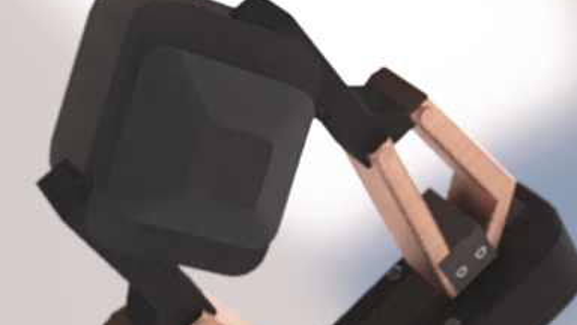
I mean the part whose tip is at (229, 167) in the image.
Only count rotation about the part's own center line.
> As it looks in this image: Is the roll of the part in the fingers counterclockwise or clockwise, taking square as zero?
counterclockwise
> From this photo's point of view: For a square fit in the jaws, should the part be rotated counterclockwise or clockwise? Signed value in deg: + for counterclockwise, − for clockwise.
-31
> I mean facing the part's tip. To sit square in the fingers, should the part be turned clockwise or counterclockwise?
clockwise
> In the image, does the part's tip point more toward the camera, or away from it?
toward
